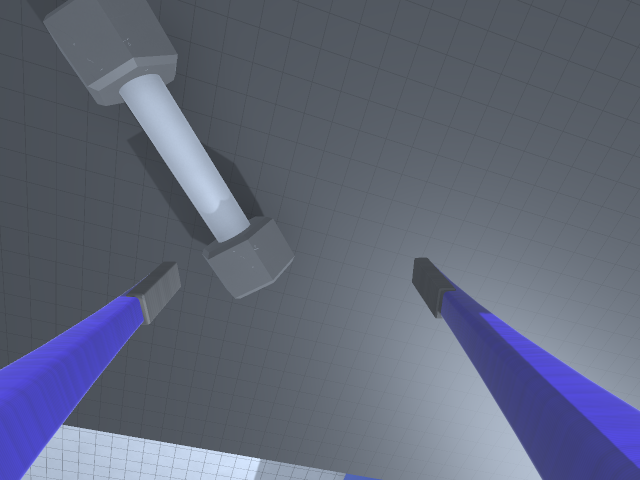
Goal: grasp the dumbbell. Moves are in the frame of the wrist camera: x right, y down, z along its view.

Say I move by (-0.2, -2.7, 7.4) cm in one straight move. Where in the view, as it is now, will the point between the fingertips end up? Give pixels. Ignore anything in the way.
(302, 220)

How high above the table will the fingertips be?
2.6 cm

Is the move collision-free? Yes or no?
No

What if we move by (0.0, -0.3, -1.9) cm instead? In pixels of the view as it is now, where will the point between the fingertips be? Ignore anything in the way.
(292, 270)

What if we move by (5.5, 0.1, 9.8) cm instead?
(381, 259)
